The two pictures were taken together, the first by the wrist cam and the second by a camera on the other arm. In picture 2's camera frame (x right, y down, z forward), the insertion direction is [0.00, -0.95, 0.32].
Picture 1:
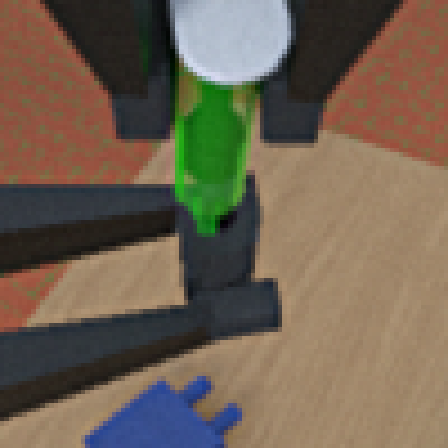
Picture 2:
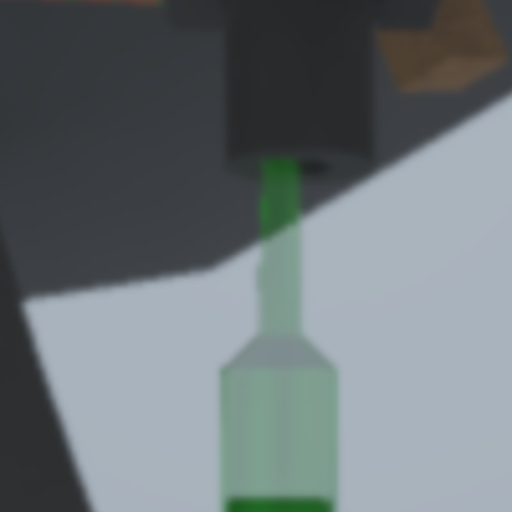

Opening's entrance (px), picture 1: (219, 214)
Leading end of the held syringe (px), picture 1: (206, 226)
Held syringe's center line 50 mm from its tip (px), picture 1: (216, 84)
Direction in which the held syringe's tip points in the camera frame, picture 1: [-0.04, 0.38, 0.92]
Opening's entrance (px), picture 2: (300, 167)
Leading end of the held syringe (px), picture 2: (281, 163)
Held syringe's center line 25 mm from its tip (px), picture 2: (279, 445)
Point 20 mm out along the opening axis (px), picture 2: (300, 387)
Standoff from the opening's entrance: 0.1 mm
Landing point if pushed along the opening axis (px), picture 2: (281, 161)
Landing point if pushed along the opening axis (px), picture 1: (206, 226)

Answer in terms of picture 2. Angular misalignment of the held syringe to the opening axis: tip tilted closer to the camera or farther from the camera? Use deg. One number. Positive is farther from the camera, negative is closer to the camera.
-1.6

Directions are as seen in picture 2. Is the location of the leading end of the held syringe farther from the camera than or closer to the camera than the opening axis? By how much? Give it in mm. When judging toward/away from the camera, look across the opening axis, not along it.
Closer, 2.5 mm

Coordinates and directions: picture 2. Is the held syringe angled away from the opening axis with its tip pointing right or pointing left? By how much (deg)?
Right, 0.2°

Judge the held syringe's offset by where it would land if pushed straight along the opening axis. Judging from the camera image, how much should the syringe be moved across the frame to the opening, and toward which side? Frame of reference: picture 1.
2.1 mm toward the right

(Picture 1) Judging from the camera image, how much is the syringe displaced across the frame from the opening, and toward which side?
2.1 mm toward the left
